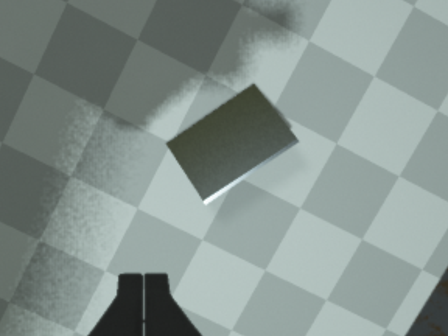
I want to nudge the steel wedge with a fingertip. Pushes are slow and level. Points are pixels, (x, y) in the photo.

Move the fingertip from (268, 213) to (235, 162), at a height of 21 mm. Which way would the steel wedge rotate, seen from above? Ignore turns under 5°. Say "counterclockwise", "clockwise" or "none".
clockwise
